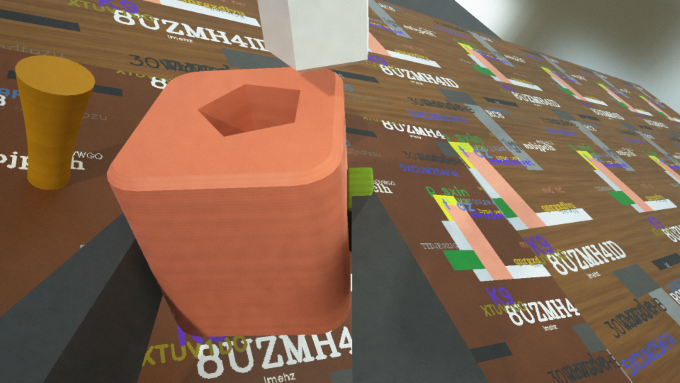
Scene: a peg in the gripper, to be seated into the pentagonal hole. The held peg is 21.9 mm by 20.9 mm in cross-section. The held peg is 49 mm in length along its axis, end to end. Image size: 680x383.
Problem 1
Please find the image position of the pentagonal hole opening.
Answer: [252, 107]
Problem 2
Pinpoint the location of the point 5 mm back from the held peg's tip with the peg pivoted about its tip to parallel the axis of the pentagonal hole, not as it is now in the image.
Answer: [319, 26]
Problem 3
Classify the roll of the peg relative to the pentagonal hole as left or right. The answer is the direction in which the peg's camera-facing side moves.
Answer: left
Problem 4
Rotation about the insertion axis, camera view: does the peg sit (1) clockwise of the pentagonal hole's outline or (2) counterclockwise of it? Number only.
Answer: 1
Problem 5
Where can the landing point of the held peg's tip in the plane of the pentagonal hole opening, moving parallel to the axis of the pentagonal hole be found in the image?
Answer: [325, 100]
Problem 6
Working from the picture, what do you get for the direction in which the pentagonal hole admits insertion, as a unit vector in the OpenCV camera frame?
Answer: [0.05, 0.77, 0.63]
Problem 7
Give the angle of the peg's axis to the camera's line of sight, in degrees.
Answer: 68
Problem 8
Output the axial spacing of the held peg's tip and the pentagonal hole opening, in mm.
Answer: 10.8
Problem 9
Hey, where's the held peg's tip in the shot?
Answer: [322, 51]
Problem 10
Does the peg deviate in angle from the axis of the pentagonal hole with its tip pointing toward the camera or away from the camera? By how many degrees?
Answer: 0°
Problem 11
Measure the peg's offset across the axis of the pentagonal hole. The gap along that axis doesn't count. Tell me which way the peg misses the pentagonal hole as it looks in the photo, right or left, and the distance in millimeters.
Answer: Right, 15.9 millimeters
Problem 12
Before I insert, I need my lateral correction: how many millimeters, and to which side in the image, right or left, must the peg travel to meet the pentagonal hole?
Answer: 15.9 mm, left
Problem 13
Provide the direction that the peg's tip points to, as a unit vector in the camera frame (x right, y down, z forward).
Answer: [0.05, 0.77, 0.63]
